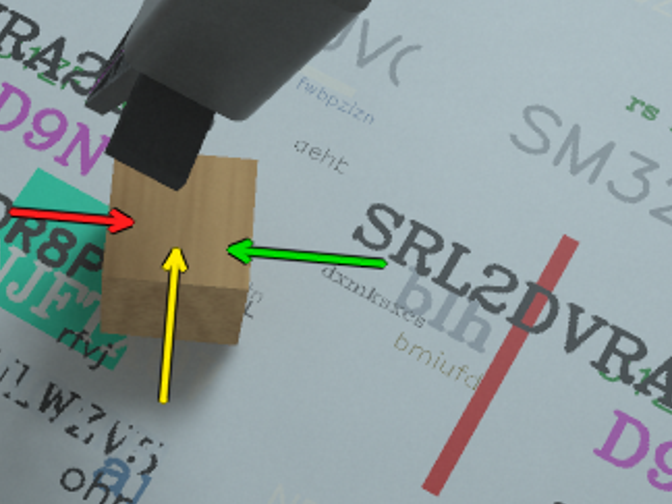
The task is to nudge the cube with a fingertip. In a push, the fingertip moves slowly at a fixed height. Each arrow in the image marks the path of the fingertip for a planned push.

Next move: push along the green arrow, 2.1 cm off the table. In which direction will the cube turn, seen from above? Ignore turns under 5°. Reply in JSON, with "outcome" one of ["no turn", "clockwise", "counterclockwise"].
{"outcome": "no turn"}
